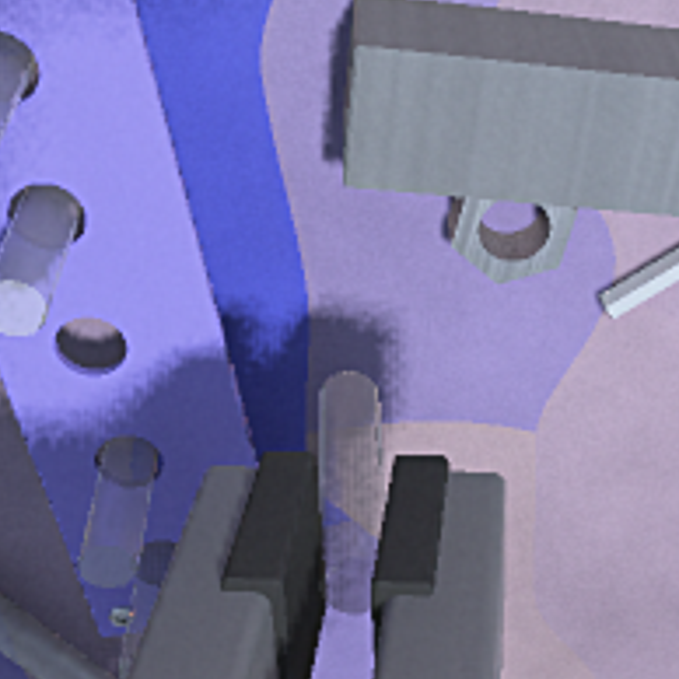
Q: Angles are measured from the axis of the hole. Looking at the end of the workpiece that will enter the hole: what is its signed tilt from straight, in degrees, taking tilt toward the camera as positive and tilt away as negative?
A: -5°
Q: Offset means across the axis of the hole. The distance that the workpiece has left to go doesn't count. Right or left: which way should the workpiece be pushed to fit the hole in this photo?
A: It should be pushed to the left.
